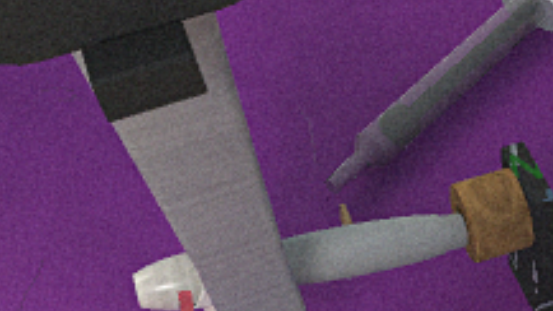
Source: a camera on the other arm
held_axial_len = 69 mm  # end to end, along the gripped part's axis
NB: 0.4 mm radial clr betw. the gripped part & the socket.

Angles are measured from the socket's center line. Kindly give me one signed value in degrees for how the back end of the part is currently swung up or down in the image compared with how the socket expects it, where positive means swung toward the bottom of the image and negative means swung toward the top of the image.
-6.2°

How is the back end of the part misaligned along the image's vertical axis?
Tilted up

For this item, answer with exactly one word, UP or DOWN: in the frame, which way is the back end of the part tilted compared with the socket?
UP

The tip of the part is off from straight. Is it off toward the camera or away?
away

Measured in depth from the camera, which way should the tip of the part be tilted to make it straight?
Toward the camera

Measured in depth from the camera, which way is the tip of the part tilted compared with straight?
Away from the camera

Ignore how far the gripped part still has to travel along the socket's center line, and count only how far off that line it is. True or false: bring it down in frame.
False

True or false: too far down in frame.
True

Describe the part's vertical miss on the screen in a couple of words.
Too far down
